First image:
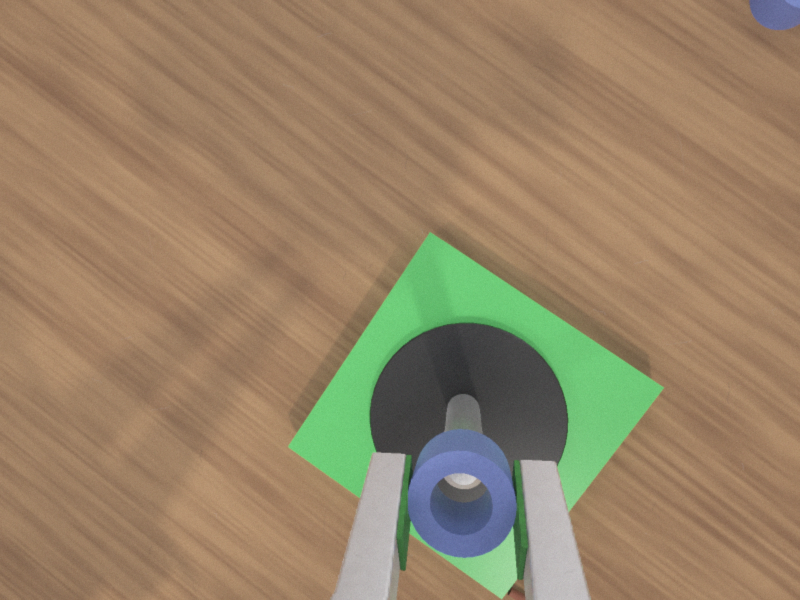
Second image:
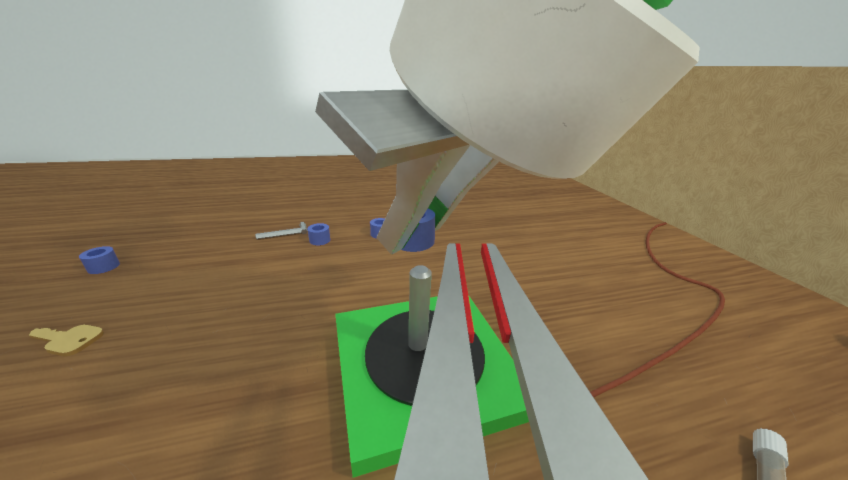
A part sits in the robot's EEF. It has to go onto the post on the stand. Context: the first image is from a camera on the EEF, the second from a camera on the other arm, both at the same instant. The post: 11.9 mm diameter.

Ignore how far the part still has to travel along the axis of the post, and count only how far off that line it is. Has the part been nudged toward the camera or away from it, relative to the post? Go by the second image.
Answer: Away from it
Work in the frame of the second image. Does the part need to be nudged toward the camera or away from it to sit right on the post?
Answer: Toward it
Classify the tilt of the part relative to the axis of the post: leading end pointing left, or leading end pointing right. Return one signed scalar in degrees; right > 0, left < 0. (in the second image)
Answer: 2
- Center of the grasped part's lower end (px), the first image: (462, 475)
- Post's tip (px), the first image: (463, 470)
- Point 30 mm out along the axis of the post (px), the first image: (463, 530)
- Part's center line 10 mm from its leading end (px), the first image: (461, 493)
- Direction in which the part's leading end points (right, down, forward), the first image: [0.14, -0.03, 0.99]
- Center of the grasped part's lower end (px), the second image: (414, 241)
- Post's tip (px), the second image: (420, 269)
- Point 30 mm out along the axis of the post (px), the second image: (422, 218)
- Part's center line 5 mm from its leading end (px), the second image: (413, 233)
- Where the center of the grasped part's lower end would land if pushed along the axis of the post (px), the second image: (413, 266)
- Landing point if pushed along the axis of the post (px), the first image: (462, 451)
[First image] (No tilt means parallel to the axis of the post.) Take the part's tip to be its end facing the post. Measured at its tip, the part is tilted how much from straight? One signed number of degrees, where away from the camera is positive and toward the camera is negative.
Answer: +2°
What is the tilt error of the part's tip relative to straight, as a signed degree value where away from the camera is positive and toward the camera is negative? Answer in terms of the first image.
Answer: +2°
